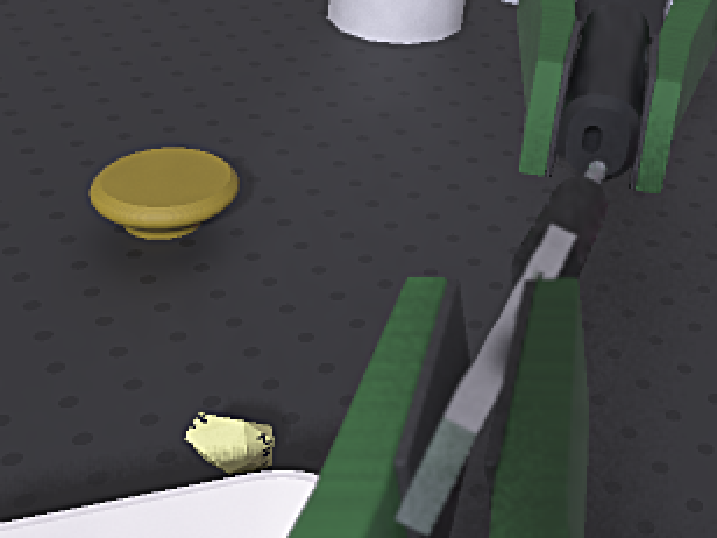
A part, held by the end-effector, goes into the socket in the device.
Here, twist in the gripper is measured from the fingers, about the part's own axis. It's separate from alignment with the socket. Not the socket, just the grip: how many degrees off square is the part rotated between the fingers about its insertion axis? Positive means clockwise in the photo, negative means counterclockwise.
25°

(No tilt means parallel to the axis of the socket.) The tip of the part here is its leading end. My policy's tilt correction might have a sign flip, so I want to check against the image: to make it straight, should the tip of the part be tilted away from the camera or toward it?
The tip should be tilted toward the camera.

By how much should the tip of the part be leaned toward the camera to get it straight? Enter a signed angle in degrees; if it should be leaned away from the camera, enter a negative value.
8°

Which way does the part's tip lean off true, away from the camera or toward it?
Away

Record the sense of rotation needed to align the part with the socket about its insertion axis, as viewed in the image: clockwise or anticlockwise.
anticlockwise

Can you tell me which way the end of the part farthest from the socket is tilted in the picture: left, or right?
Left

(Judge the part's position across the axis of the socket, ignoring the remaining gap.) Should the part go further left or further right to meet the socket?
left

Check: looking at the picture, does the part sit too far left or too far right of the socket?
Too far right

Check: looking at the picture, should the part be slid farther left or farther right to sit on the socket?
Farther left
